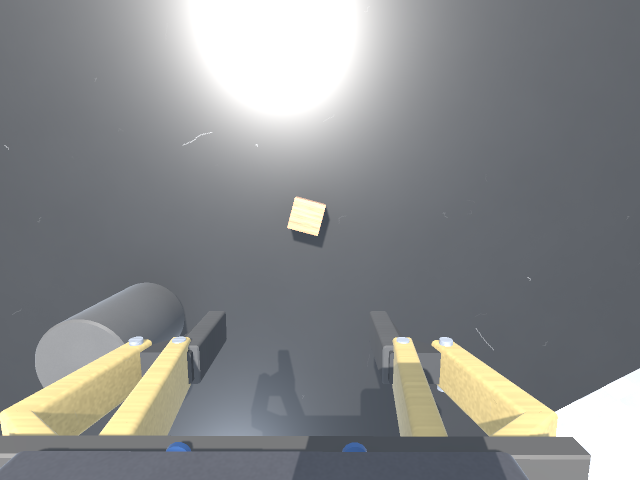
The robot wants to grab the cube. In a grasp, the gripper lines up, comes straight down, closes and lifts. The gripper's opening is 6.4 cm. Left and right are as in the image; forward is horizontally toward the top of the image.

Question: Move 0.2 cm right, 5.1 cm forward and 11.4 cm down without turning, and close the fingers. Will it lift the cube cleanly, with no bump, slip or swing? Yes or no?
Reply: Yes

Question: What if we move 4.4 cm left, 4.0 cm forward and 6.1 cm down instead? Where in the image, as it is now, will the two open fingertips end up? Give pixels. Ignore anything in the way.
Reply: [178, 223] and [283, 224]

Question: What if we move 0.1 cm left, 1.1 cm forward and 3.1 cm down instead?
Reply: [238, 283] and [359, 284]

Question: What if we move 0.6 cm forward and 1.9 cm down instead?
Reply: [236, 300] and [364, 300]

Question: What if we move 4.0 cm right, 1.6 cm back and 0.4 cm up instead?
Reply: [315, 364] and [459, 365]
